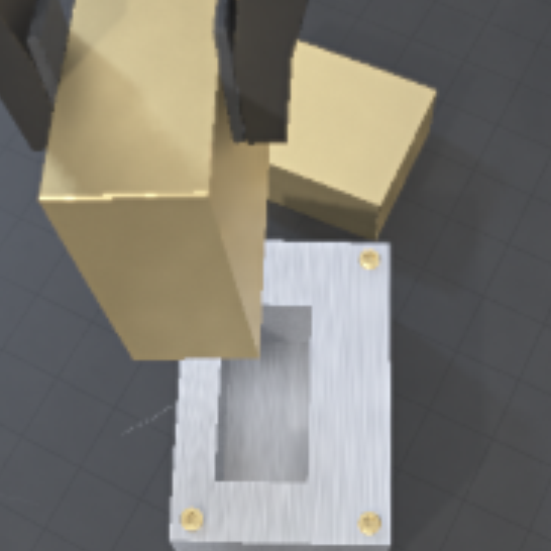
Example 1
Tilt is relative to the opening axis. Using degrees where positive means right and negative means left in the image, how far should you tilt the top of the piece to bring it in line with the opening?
4°
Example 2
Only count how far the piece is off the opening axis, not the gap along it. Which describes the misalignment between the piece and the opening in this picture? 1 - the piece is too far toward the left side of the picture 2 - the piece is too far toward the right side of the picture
1
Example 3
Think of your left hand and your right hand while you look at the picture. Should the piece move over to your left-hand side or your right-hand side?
It should move over to the right-hand side.
